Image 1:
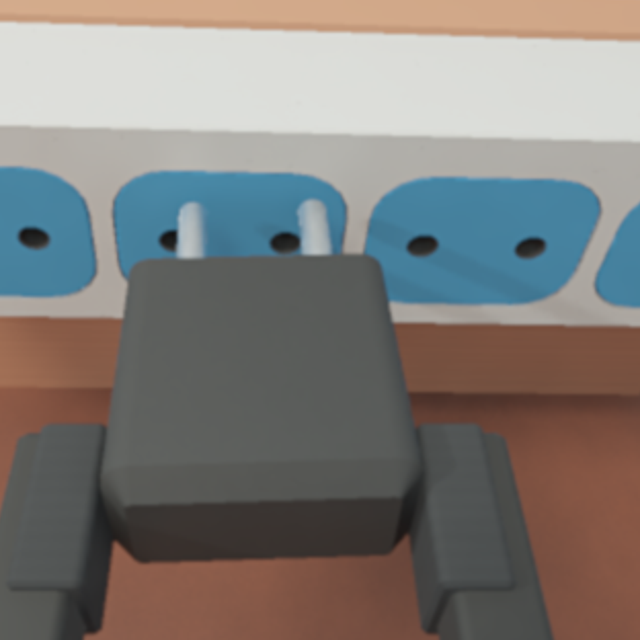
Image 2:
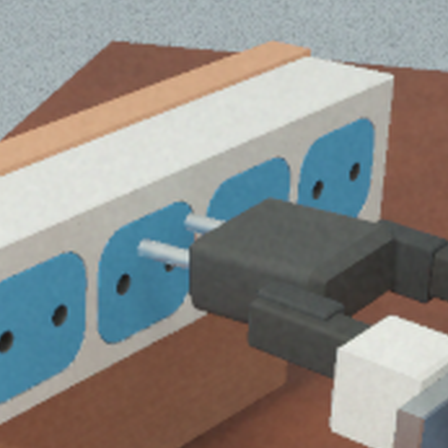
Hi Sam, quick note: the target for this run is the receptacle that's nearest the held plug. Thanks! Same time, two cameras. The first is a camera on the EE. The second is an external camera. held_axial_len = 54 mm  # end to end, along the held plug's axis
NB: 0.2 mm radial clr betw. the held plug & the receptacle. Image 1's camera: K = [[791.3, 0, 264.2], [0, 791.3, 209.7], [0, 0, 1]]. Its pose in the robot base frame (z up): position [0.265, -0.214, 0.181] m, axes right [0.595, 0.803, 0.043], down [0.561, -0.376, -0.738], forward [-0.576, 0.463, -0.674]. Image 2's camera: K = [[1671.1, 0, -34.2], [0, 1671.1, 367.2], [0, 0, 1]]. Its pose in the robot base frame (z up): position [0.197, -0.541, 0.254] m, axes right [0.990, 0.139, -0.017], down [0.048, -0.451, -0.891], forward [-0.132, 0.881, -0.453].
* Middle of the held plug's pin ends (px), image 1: [253, 209]
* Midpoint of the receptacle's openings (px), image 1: [230, 242]
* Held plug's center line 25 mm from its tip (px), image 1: [257, 327]
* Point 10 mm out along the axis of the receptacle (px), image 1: [229, 285]
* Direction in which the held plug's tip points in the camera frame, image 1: [-0.03, -0.65, 0.76]
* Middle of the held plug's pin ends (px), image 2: [165, 234]
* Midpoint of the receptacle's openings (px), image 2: [147, 272]
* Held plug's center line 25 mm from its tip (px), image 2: [250, 257]
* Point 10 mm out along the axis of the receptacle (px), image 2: [179, 283]
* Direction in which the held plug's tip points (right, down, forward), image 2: [-0.73, -0.26, 0.63]
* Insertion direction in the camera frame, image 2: [-0.72, -0.30, 0.62]
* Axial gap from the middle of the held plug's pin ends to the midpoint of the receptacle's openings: 2.4 mm
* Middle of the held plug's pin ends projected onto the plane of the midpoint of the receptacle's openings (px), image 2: [157, 231]
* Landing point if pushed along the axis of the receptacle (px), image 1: [253, 199]
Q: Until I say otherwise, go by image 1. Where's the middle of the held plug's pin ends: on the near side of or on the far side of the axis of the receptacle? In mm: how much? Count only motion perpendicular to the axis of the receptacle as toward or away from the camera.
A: 9.8 mm to the near side
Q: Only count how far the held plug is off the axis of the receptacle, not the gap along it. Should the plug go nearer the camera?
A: No
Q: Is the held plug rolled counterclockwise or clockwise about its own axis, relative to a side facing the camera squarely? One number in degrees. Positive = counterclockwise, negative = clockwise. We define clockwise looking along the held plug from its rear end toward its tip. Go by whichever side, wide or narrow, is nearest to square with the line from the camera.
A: -1
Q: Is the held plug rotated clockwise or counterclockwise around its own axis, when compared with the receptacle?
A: Counterclockwise
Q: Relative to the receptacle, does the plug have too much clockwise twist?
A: No.
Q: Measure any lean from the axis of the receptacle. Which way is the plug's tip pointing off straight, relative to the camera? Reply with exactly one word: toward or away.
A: away
